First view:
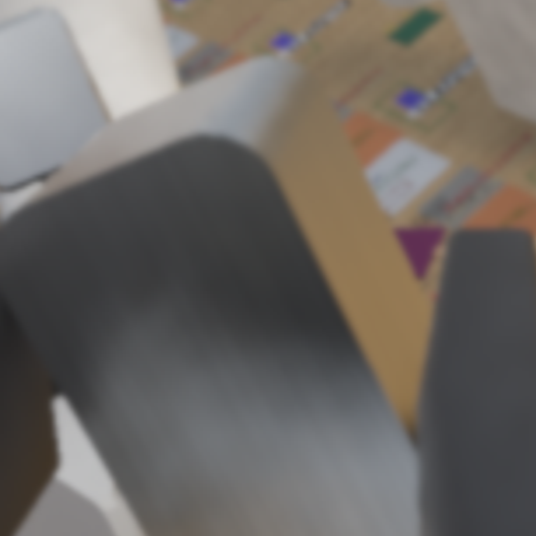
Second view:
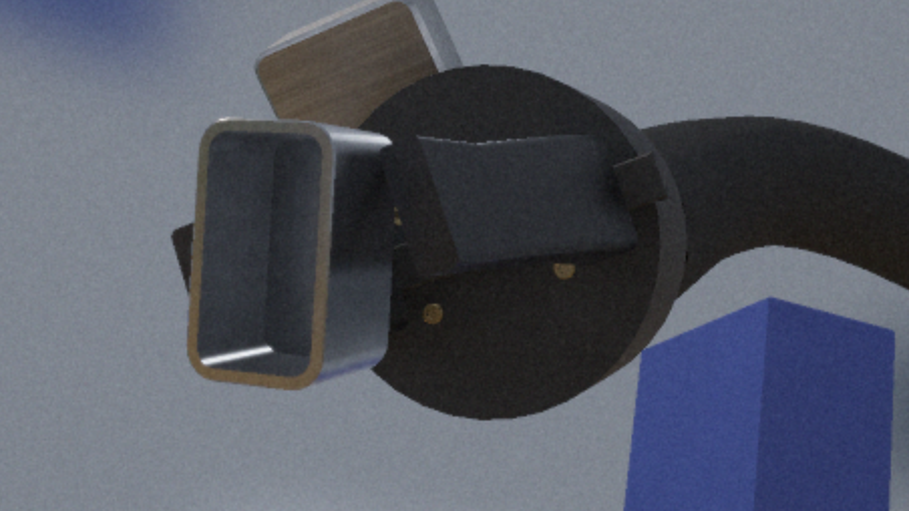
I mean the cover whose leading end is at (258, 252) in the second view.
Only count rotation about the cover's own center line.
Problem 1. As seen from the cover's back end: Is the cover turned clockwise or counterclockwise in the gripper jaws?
counterclockwise
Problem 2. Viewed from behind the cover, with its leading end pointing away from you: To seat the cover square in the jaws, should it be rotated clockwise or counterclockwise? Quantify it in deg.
clockwise, 22.9 degrees
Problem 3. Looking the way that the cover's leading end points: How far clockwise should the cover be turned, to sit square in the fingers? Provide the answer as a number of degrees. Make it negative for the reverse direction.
+22.9
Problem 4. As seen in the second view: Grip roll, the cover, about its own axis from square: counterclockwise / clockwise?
clockwise
